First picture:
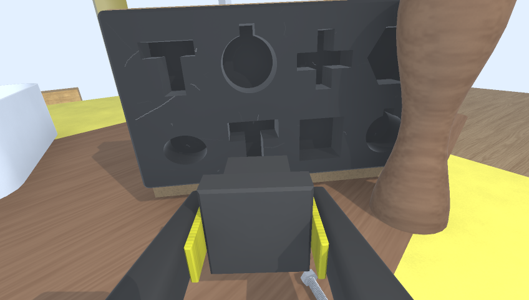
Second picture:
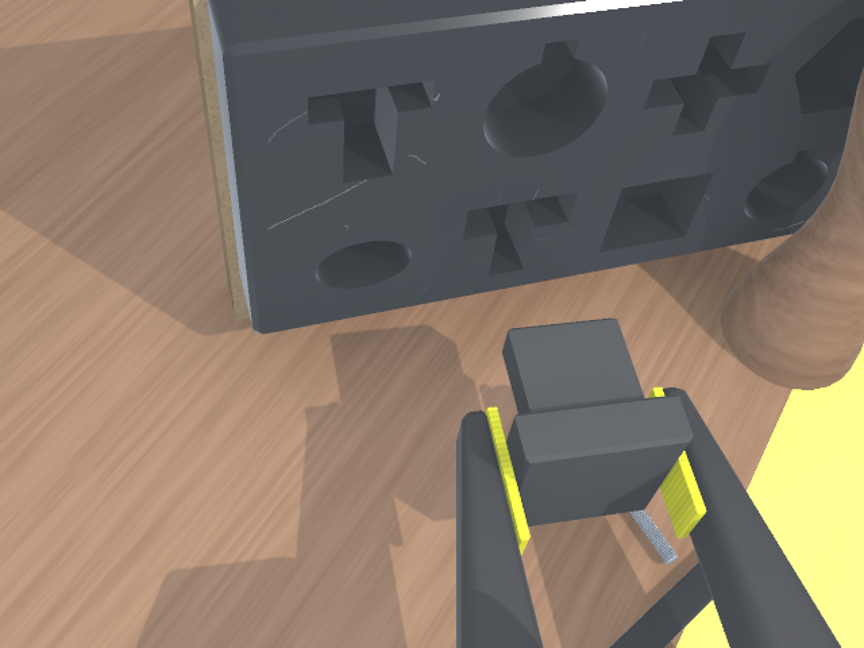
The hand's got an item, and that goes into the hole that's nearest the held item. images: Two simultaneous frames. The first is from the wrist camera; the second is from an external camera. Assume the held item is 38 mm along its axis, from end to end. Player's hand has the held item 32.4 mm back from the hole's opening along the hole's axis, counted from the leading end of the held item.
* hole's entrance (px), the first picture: [254, 144]
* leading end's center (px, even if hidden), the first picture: [258, 180]
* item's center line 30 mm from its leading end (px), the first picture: [258, 220]
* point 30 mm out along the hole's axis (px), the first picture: [258, 167]
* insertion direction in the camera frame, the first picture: [-0.10, -0.39, 0.92]
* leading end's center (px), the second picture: [550, 351]
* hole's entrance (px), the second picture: [514, 238]
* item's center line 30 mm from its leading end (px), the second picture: [582, 457]
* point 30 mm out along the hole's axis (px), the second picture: [553, 329]
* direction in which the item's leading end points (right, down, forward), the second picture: [-0.19, -0.82, 0.54]
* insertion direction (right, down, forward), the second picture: [-0.28, -0.80, 0.52]
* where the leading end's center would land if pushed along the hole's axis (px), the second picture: [509, 252]
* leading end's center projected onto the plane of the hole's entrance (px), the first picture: [254, 153]
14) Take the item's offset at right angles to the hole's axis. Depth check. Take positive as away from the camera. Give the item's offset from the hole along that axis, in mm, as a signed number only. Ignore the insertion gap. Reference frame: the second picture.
+5.3
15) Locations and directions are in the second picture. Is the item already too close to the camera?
No
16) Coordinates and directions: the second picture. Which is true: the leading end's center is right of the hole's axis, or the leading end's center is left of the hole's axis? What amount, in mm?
left, 2.8 mm
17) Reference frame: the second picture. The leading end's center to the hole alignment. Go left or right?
right
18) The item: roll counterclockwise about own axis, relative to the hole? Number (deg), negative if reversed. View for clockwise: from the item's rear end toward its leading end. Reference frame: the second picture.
0
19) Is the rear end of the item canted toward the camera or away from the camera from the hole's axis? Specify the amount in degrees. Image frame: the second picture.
toward, 2°
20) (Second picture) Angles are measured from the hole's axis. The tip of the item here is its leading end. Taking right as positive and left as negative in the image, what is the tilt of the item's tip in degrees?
5°
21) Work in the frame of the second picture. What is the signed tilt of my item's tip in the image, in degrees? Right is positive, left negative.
5°
